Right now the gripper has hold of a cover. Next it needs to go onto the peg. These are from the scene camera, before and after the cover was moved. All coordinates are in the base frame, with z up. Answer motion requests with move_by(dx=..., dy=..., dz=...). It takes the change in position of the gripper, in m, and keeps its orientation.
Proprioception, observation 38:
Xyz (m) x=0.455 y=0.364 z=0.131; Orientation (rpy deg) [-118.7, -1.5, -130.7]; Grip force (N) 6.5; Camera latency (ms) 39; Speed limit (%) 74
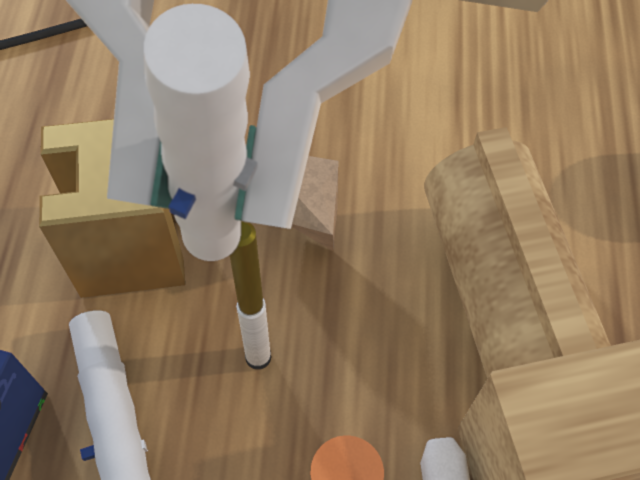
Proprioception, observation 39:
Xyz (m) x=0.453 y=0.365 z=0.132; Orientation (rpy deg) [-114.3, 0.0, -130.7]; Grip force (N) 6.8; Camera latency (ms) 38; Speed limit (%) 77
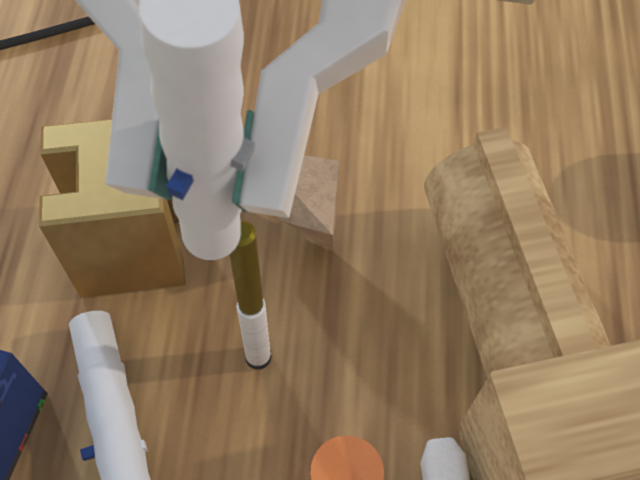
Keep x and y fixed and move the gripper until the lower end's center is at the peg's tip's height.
move_by(dx=0.000, dy=0.000, dz=-0.008)

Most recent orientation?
[-114.3, 0.0, -130.7]

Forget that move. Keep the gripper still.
move_by(dx=0.000, dy=0.000, dz=0.000)

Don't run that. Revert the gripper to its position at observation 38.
move_by(dx=0.002, dy=-0.001, dz=-0.001)
